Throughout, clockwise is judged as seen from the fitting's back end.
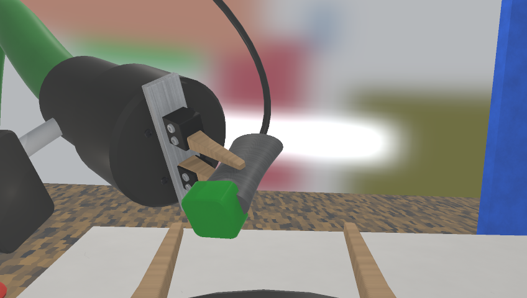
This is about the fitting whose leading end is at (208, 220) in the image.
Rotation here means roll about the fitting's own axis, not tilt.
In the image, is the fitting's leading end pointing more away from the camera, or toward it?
toward

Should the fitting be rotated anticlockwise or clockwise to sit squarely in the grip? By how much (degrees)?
anticlockwise, 9°
